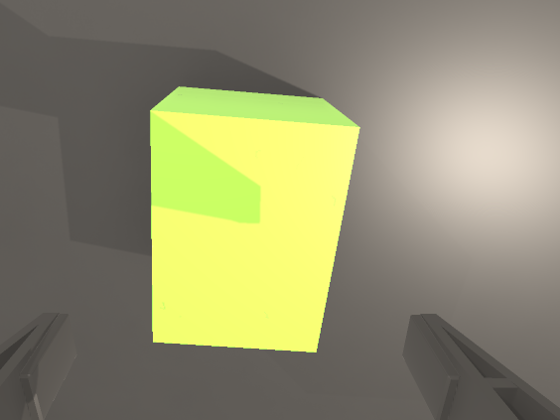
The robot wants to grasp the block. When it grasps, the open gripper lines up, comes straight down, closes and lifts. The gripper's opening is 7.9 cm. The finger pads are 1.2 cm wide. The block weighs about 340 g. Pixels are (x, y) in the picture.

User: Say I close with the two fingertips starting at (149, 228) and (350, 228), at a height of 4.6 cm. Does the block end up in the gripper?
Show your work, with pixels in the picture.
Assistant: Way in: clear.
The fingers overlap it by 2.1 cm from their tips.
Width at the pads: 6.5 cm
Once gripped, the pads press on it head-on.
Weight: about 340 g
Center of mass: (243, 211), 0.2 cm horizontally from the middle of where it's gripped
The pads can hold that.
Answer: Yes.
